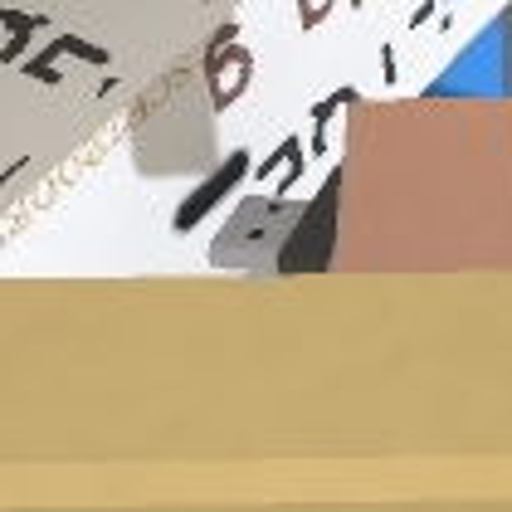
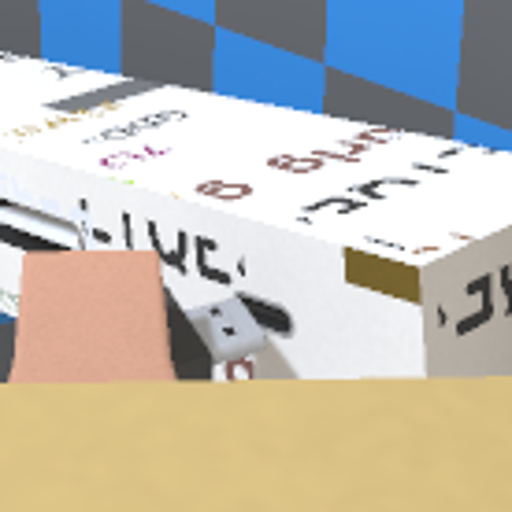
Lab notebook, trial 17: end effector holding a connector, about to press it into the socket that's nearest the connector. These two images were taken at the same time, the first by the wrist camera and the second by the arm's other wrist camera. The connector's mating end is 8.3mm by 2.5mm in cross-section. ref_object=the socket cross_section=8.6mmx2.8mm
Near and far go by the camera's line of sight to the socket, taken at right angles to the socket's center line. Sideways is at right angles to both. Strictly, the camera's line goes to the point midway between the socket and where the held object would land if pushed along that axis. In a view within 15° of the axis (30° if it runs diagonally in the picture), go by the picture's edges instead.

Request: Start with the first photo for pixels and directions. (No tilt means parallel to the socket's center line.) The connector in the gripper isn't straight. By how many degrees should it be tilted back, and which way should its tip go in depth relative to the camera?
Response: 9°, tip away from the camera
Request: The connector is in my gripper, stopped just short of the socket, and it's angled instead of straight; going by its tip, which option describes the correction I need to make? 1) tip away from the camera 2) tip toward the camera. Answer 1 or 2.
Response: 1
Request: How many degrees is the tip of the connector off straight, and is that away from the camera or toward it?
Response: 9°, toward the camera
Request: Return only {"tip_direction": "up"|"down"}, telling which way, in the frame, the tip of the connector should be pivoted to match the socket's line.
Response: {"tip_direction": "up"}
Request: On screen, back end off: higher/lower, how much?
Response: Higher, 18°
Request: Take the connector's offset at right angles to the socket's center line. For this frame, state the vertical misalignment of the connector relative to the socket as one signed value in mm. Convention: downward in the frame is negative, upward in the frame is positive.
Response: -2.3 mm
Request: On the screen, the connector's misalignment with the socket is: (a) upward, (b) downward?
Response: (b) downward
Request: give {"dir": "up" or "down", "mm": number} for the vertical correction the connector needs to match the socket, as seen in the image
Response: {"dir": "up", "mm": 2.3}
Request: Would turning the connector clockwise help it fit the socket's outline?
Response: No.
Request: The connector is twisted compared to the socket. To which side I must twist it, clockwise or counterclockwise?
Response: Counterclockwise
